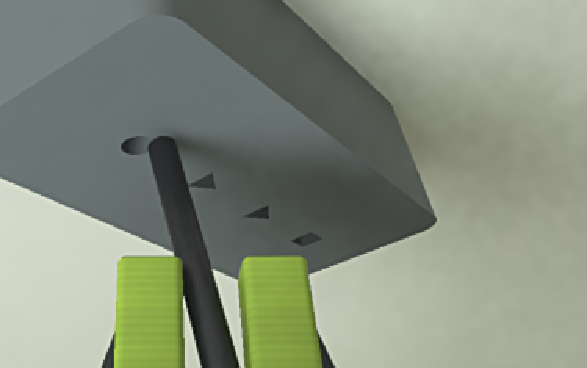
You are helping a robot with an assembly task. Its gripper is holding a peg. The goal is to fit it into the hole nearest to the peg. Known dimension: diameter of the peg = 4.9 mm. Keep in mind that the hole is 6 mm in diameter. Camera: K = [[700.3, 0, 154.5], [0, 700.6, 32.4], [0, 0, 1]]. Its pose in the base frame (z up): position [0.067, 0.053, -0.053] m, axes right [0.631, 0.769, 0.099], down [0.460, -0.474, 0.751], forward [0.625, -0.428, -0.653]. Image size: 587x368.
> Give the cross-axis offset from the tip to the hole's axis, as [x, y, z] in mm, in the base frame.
[-1.5, -3.8, 0.0]

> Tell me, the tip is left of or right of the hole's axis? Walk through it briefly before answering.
Tip at (160,142), hole at (137,145)
Gap along the axis ≈ 0.4 mm
Pushed straight in, it lands at (160,140)
Its miss has a component of 23.2 px right
Scale that way ≈ 5.87 px/mm
Offset = 23.2 / 5.87 = 4.0 mm
Answer: Right

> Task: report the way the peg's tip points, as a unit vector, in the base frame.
[0.03, -0.16, -0.99]

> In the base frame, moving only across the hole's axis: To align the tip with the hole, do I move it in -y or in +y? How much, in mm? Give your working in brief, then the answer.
Move right ≈ -4.0 mm, along [0.59, 0.81, 0.00]
Move away from the camera ≈ 1.0 mm, along [0.81, -0.59, 0.00]
y: -4.0 × 0.81 + 1.0 × -0.59 = -3.8 mm
Answer: -y, 3.8 mm

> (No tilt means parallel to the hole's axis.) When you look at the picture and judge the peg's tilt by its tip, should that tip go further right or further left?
The tip should go further right.

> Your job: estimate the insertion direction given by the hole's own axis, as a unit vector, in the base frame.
[0.00, 0.00, -1.00]

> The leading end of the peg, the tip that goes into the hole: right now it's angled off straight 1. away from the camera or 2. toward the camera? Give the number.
1

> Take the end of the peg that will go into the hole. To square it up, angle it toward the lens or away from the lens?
Toward the lens
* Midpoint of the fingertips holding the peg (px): (210,268)
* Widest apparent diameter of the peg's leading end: 19 px
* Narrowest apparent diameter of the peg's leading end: 12 px
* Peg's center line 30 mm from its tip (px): (205,308)
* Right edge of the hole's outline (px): (155,143)
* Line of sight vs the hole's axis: 58 deg
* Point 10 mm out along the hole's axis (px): (143,198)
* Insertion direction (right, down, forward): [-0.10, -0.75, 0.65]
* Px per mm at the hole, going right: 5.9
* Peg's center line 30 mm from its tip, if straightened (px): (182,322)
